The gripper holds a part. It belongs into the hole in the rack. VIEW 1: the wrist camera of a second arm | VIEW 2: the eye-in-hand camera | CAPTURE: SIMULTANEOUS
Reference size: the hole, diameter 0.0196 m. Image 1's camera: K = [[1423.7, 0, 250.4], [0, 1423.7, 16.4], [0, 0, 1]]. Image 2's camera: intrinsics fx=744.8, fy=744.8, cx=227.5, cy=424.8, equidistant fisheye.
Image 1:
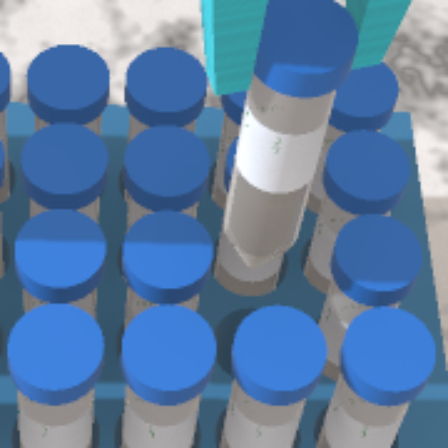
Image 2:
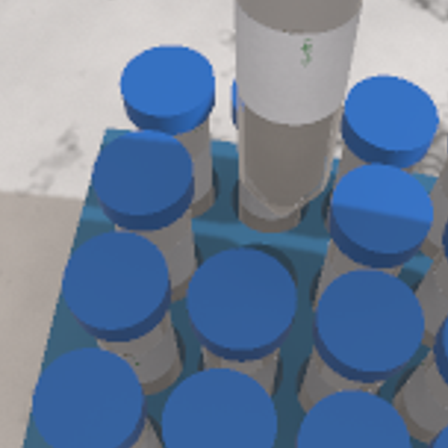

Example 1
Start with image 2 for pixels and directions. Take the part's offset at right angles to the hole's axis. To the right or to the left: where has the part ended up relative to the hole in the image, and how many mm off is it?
To the right, 3.9 mm

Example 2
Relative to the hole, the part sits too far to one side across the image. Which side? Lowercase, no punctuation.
right

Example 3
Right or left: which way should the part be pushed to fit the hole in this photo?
It should be pushed to the left.

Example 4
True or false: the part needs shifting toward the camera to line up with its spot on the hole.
False

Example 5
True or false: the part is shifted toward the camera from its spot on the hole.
True
